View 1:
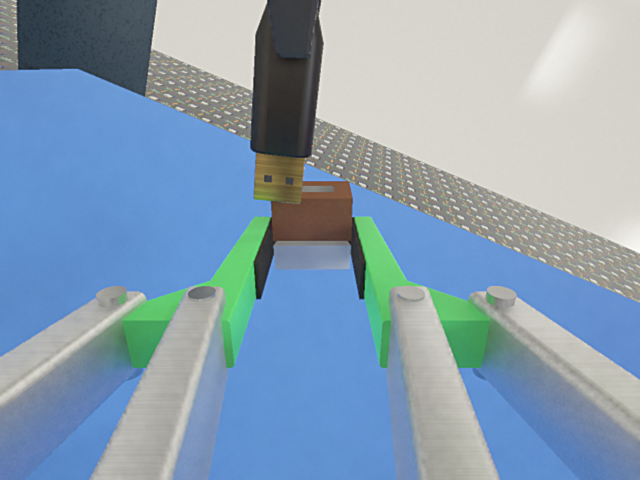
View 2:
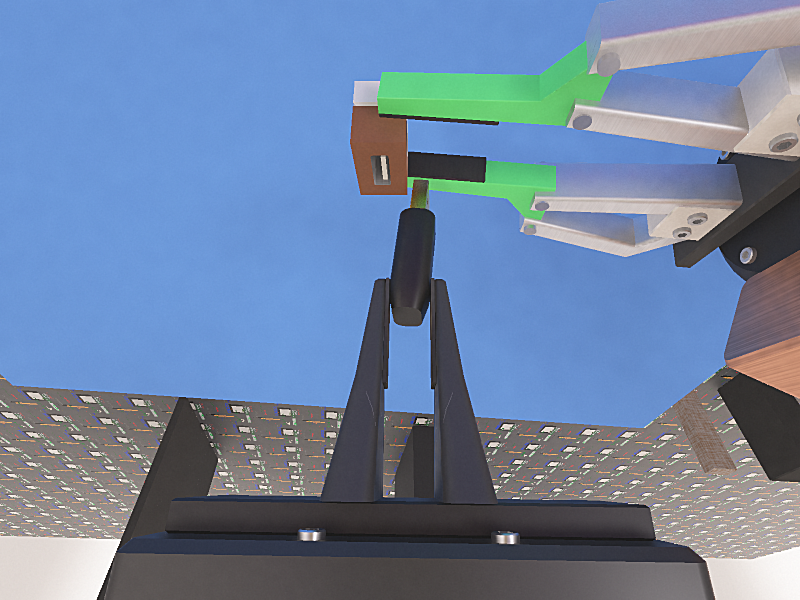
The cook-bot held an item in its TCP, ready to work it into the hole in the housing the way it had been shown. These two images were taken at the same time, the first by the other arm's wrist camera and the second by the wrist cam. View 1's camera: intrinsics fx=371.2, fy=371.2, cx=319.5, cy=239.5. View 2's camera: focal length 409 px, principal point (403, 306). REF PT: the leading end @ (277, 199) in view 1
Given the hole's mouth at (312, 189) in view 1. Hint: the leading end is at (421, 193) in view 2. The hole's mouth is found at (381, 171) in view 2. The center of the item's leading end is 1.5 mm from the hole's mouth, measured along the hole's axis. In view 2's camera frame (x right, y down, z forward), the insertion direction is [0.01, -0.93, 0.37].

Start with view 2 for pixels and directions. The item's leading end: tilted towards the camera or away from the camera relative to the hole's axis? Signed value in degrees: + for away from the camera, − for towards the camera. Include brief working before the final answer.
Leading end at (421, 193)
30 mm back along its center line: (412, 275)
If it were straight, that would be at (422, 282)
The difference has a component of 5.4 px towards the camera
At about 1.57 px/mm, that's 5.4 / 1.57 = 3.4 mm
Its back end leans asin(3.4 / 30) = 7° that way, so its leading end points away from the camera
So: 7
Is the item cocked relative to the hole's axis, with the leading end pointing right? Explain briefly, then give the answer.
Leading end at (421, 193)
30 mm back along its center line: (412, 275)
If it were straight, that would be at (422, 282)
The difference has a component of 10.8 px left
At about 3.61 px/mm, that's 10.8 / 3.61 = 3.0 mm
Its back end leans asin(3.0 / 30) = 6° that way, so its leading end points right
So: Yes
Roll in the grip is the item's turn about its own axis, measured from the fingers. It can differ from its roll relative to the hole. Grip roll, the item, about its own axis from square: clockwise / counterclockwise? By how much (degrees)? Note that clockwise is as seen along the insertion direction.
Counterclockwise, 4°
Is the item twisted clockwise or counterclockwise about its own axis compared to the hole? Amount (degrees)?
Counterclockwise, 3°
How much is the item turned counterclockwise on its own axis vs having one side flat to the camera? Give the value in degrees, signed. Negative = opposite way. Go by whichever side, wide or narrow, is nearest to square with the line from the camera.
7
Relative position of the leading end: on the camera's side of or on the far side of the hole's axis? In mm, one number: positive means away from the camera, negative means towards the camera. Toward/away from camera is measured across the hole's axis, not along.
8.2
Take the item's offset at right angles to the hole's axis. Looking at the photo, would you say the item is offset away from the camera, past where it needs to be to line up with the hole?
Yes
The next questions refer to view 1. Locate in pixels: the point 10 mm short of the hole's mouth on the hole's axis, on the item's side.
(311, 154)
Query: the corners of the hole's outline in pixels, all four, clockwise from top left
(291, 186), (333, 186), (334, 192), (289, 192)
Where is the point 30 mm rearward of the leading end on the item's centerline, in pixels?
(287, 73)
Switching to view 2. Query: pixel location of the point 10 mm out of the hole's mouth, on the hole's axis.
(380, 199)
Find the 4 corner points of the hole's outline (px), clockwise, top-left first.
(370, 155), (388, 155), (391, 184), (374, 185)
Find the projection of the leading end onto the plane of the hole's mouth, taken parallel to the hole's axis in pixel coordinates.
(421, 189)
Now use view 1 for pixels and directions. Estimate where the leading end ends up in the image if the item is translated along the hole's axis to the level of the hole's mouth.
(277, 204)
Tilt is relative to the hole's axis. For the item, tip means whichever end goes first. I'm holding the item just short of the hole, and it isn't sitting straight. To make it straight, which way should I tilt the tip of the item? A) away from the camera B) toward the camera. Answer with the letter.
A
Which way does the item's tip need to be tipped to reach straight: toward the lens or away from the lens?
Away from the lens, by 5°.
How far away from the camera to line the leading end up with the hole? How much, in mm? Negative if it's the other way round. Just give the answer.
11.3
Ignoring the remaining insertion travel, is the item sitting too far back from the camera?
No.
